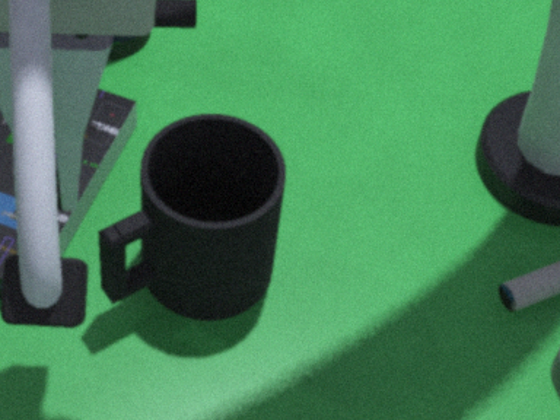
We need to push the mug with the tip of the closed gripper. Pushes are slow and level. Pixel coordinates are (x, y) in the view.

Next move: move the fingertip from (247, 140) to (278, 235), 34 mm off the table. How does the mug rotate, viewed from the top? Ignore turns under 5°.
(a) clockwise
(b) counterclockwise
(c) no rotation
a
